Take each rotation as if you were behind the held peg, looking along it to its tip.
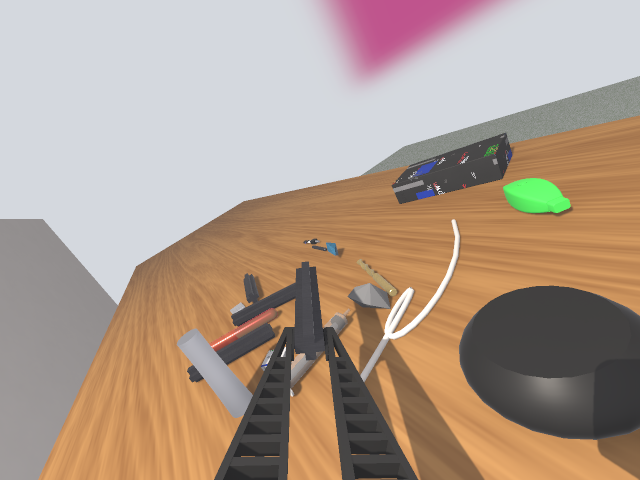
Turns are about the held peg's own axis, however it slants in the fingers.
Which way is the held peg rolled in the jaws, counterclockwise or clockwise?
Counterclockwise
